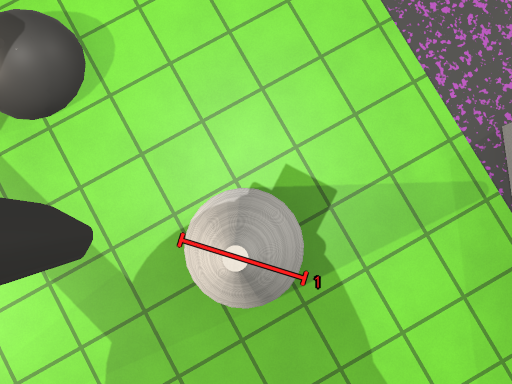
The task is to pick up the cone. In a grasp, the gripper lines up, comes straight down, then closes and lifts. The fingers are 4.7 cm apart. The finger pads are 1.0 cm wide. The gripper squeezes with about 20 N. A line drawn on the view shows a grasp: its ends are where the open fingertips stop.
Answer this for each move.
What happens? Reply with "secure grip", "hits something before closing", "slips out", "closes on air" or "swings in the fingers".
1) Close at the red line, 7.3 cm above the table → secure grip
